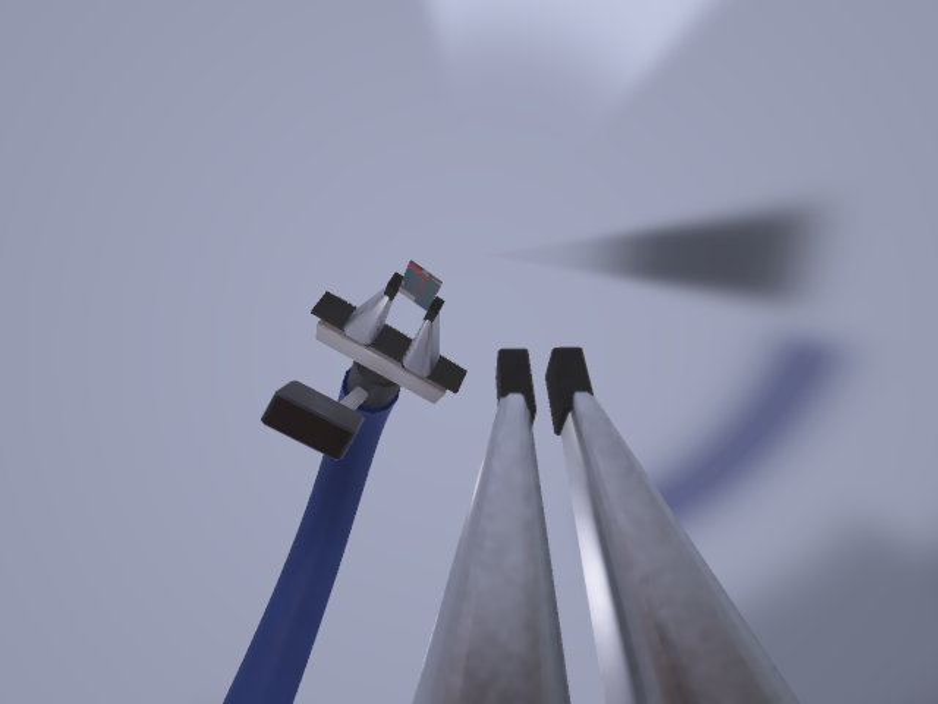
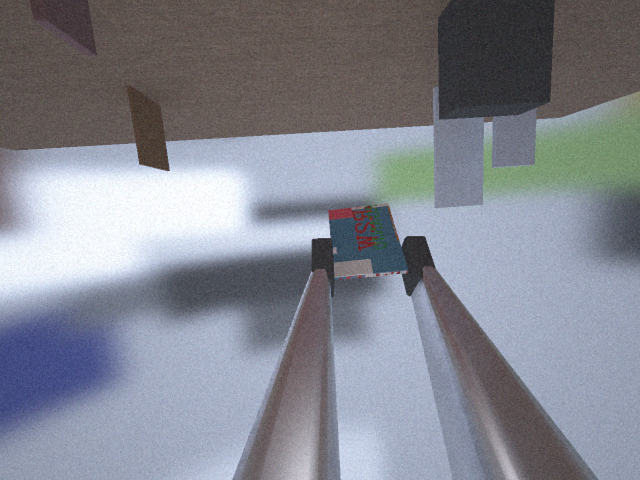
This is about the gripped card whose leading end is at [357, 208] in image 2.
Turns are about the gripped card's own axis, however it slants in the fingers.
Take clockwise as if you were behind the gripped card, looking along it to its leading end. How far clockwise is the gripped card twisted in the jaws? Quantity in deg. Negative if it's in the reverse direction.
-6
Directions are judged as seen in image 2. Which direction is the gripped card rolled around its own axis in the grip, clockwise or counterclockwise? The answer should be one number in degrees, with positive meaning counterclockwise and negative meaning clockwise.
6
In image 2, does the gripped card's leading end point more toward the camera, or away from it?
away
